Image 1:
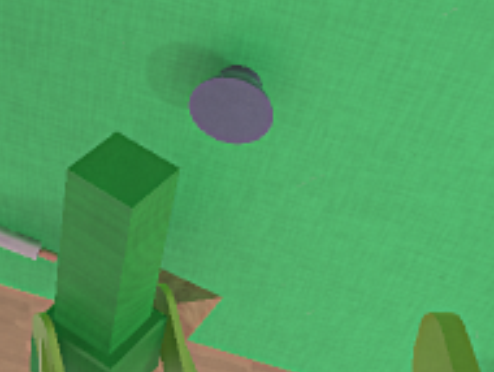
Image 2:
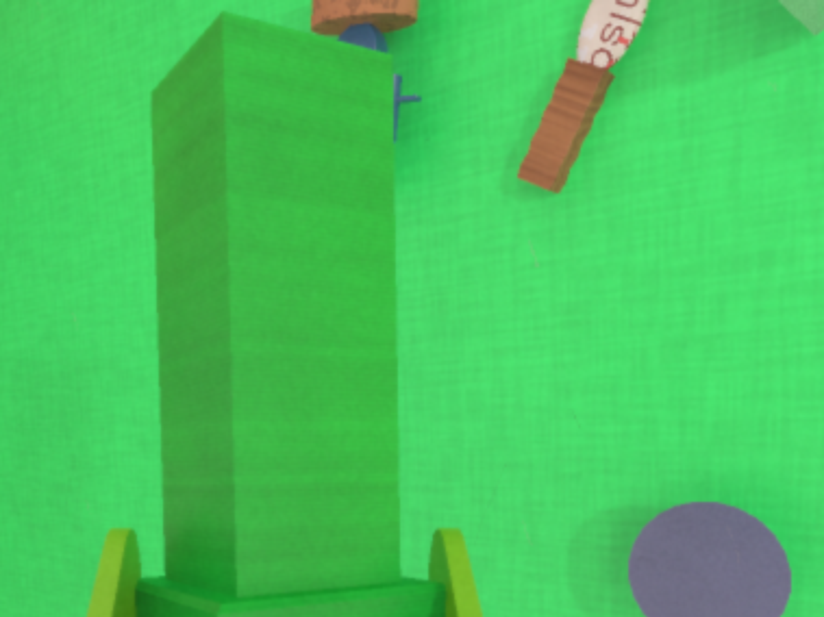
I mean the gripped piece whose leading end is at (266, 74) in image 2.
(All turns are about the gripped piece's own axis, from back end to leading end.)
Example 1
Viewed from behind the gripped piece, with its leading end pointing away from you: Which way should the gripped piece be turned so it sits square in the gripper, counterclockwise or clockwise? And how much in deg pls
Counterclockwise, 28.7°

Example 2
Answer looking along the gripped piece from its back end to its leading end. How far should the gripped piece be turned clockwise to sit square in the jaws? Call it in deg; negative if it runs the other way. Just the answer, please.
-28.7

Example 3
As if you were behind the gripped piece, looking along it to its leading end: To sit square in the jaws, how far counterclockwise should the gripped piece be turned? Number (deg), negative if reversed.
+28.7

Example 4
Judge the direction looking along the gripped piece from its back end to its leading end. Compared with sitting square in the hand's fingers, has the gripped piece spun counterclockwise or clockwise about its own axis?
Clockwise
